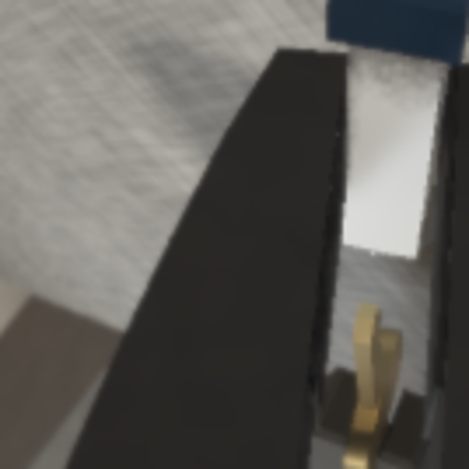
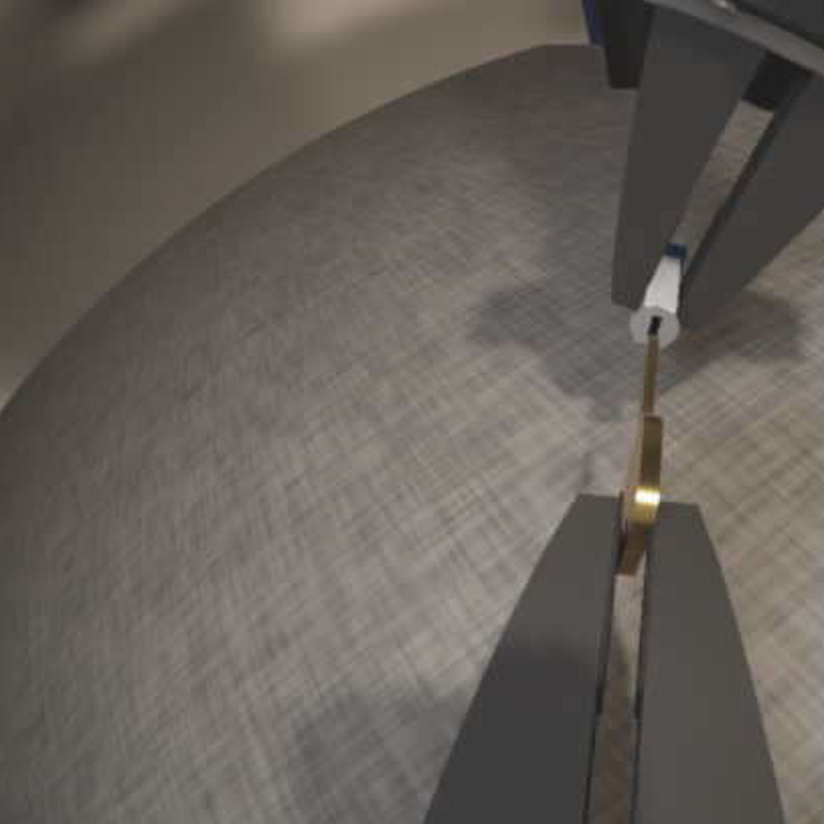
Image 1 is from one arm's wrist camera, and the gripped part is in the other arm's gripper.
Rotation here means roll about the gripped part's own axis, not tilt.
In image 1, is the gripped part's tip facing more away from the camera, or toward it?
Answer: Toward
